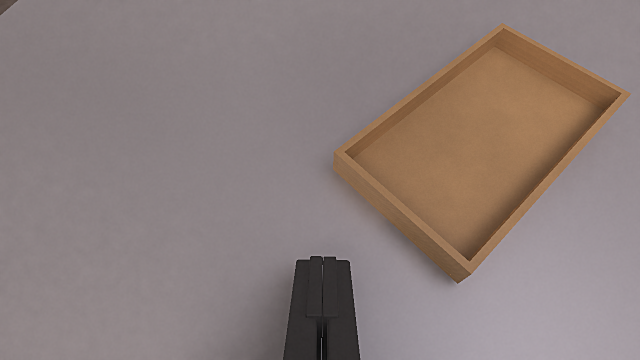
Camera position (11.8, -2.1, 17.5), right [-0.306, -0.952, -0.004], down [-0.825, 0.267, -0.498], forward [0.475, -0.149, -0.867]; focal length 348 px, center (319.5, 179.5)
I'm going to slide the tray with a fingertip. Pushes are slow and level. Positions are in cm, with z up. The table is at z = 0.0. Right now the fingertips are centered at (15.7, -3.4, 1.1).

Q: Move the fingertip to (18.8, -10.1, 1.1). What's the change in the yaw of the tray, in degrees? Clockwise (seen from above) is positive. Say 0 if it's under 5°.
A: 0

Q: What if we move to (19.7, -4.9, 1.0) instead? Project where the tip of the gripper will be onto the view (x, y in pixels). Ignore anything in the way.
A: (326, 196)

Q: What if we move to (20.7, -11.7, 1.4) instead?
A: (434, 145)

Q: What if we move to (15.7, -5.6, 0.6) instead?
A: (366, 265)
